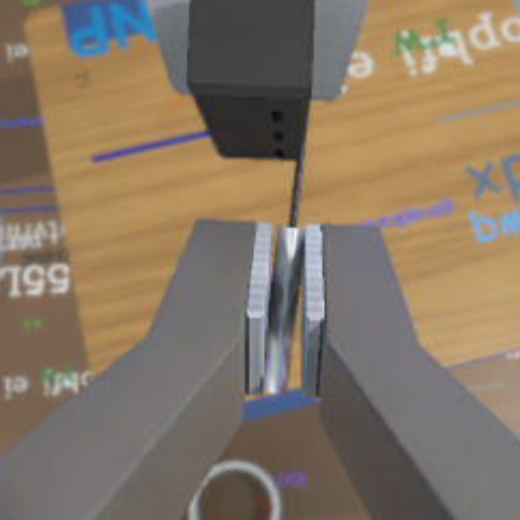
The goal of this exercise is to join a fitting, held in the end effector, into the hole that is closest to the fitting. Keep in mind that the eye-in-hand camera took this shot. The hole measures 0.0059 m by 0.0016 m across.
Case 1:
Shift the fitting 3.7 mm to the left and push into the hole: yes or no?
No. Tilt the fitting's tail end 4° to the right and 9° toward the viewer, pivoting on its tip. Twist it 5° anticlockwise, as seen from its tail end. Then make that move, and slide it straight in.

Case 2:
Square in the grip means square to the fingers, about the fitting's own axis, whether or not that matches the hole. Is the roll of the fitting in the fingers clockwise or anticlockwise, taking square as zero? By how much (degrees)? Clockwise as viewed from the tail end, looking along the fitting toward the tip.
Unclear from this view: probably between 18° clockwise and 11° anticlockwise. A closer look or another angle would help.

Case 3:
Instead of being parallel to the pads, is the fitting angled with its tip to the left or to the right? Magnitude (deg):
right, 4°
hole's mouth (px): (277, 116)
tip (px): (301, 143)
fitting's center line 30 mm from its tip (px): (278, 343)
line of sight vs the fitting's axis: 86°
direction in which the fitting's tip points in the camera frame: [0.11, -0.99, -0.09]
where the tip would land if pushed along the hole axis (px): (302, 118)
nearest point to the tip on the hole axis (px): (276, 142)
